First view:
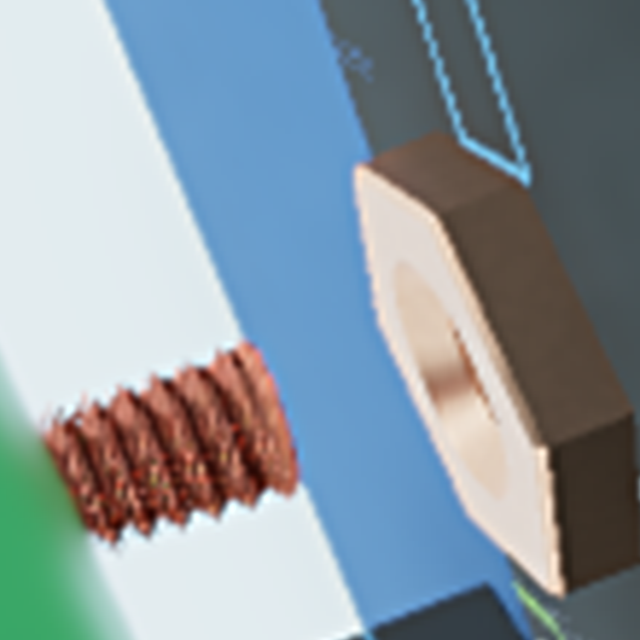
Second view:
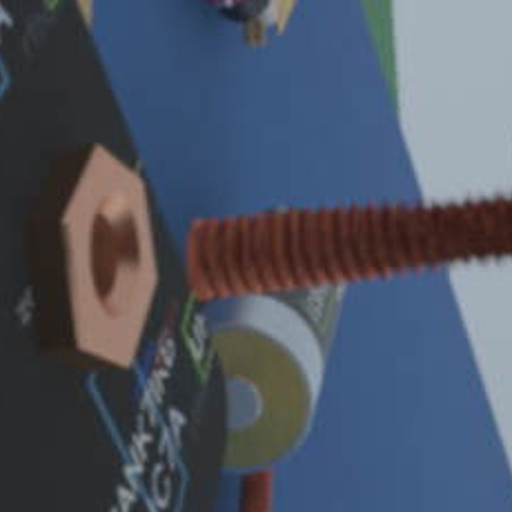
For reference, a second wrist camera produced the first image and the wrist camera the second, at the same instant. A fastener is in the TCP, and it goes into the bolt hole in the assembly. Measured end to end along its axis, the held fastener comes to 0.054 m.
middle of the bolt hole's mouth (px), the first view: [449, 380]
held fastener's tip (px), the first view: [273, 417]
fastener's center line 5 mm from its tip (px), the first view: [166, 452]
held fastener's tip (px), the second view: [196, 259]
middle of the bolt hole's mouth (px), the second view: [116, 253]
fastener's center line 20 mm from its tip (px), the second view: [395, 238]
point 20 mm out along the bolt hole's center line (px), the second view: [310, 224]
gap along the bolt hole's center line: 7.9 mm
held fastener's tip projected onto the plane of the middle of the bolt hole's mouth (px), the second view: [121, 270]
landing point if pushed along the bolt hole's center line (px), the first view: [441, 347]
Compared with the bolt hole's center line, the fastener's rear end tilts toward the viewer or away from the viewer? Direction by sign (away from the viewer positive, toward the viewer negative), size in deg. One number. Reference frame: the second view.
+4.1
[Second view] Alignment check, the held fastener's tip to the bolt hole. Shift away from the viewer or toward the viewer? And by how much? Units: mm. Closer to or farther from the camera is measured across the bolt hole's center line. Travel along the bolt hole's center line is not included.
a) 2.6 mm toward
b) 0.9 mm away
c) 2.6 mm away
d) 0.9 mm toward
d
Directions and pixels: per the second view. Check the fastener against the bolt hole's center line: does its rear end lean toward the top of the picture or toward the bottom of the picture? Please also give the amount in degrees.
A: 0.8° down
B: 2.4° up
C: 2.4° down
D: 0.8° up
C
